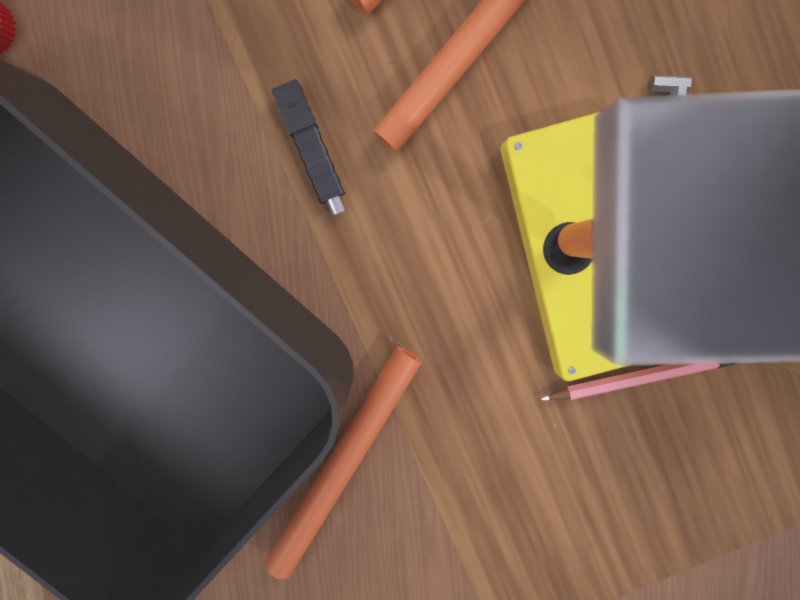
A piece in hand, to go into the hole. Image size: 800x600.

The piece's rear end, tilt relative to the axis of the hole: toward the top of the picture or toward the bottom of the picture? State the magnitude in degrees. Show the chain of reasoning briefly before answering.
Tip at (575,239)
30 mm back along its center line: (588,238)
If it were straight, that would be at (600,239)
The difference has a component of 0.6 px toward the top of the picture
At about 2.45 px/mm, that's 0.6 / 2.45 = 0.2 mm
Its rear end leans asin(0.2 / 30) = 0° that way
Answer: 0 degrees

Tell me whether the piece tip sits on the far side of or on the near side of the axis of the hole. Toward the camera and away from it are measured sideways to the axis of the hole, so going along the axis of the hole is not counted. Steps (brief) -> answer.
Tip at (575,239), hole at (570,248)
Gap along the axis ≈ 13.2 mm
Pushed straight in, it lands at (565,239)
Its miss has a component of 4.5 px to the near side
Scale that way ≈ 2.01 px/mm
Offset = 4.5 / 2.01 = 2.2 mm
Answer: near side

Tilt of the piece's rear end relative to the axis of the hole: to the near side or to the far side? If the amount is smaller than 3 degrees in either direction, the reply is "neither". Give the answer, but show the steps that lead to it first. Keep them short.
If it were straight, the piece would be seen about 19° from end-on
It's seen about 10° from end-on
Its rear end leans 19 - 10 = 9° to the near side, so its tip points to the far side
Answer: near side
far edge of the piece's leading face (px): (592,240)
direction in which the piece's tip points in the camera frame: [0.16, -0.10, 0.98]
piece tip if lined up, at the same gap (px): (579,248)
